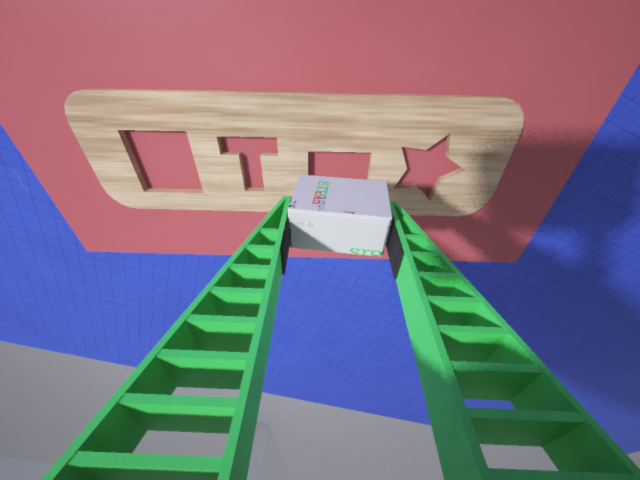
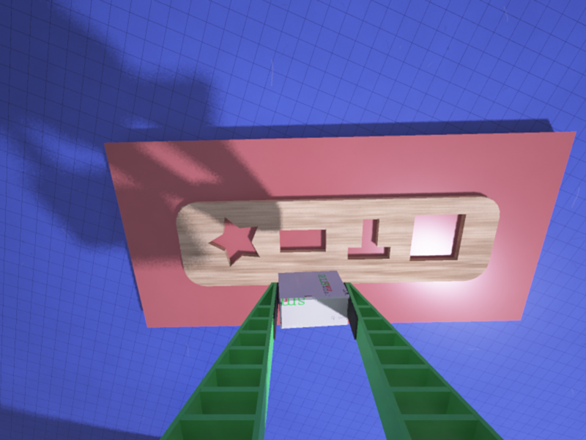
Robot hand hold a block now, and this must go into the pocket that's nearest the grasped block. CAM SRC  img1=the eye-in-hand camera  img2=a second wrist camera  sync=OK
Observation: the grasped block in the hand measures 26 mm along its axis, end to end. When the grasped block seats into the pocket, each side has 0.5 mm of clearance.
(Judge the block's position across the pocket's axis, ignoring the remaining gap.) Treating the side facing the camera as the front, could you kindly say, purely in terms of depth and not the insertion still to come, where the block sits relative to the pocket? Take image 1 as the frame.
In front of it
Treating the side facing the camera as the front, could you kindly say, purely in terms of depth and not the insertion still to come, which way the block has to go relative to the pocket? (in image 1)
Toward the back
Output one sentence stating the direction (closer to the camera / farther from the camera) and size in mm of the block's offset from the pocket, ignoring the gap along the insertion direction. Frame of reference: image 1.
The block is 7.6 mm closer to the camera.
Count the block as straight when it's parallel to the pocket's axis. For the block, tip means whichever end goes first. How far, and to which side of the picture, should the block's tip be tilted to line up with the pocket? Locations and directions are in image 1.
5° to the left
